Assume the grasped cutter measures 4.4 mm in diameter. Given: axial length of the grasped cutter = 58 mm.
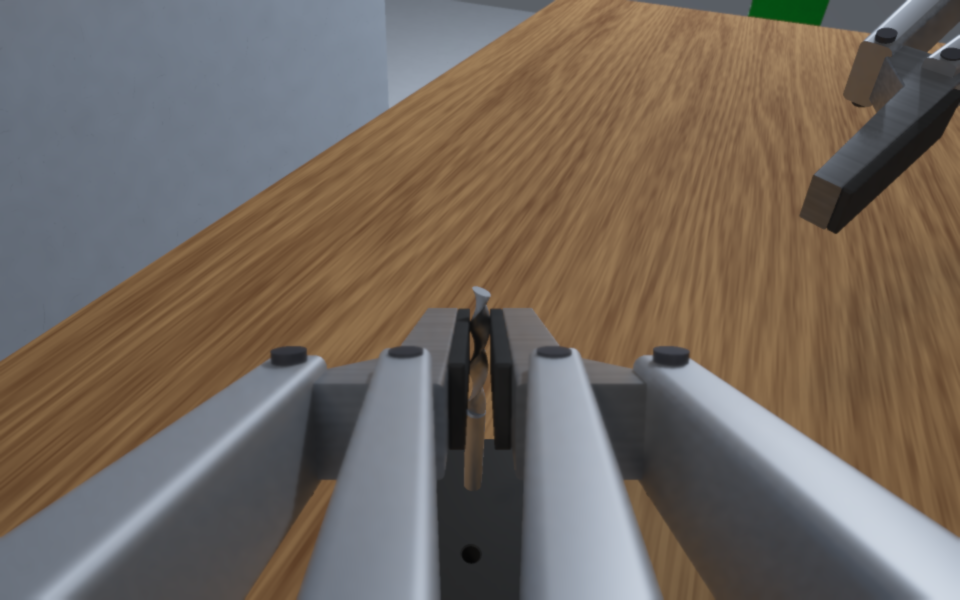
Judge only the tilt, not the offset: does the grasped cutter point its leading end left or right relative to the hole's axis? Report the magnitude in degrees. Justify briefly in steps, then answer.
Leading end at [472, 484]
50 mm back along its center line: [479, 323]
If it were straight, that would be at [484, 328]
The difference has a component of 4.7 px left
At about 5.11 px/mm, that's 4.7 / 5.11 = 0.9 mm
Its upper end leans asin(0.9 / 50) = 1° that way, so its leading end points right
Answer: Right, 1°
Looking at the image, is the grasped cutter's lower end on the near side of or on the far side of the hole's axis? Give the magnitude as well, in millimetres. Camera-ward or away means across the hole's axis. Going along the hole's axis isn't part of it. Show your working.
Leading end at [472, 484], hole at [471, 554]
Gap along the axis ≈ 14.9 mm
Pushed straight in, it lands at [470, 519]
Its miss has a component of 34.1 px to the far side
Scale that way ≈ 3.62 px/mm
Offset = 34.1 / 3.62 = 9.4 mm
Answer: Far side, 9.4 mm
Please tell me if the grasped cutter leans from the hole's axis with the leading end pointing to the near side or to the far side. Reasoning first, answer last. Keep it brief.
Leading end at [472, 484]
50 mm back along its center line: [479, 323]
If it were straight, that would be at [484, 328]
The difference has a component of 5.0 px to the far side
At about 3.28 px/mm, that's 5.0 / 3.28 = 1.5 mm
Its upper end leans asin(1.5 / 50) = 2° that way, so its leading end points to the near side
Answer: Near side
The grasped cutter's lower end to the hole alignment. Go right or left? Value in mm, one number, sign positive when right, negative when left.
+0.9
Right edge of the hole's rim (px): [480, 554]
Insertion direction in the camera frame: [-0.05, 0.79, 0.61]
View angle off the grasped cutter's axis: 37°
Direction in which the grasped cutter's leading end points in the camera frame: [-0.04, 0.81, 0.58]
